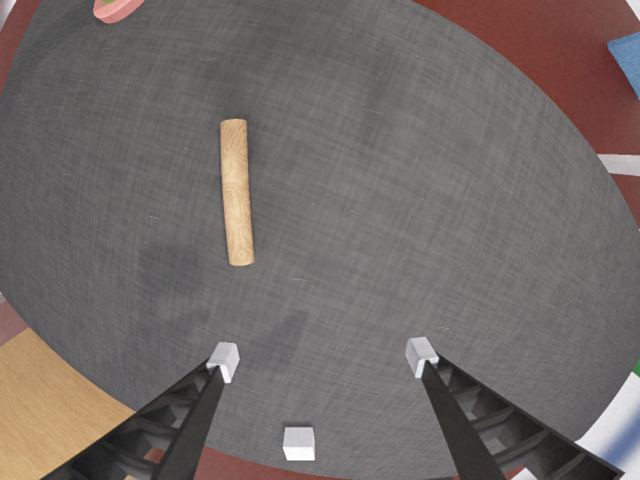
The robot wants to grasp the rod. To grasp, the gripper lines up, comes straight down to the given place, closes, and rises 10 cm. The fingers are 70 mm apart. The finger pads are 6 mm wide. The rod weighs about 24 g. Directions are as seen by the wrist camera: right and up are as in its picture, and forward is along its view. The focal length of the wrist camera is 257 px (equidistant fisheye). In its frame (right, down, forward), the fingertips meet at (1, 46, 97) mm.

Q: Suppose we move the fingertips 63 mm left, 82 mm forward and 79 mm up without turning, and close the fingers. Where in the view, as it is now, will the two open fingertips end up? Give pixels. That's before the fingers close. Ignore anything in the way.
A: (192, 198) and (281, 192)

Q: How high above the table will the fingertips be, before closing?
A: 25 mm

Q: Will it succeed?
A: No
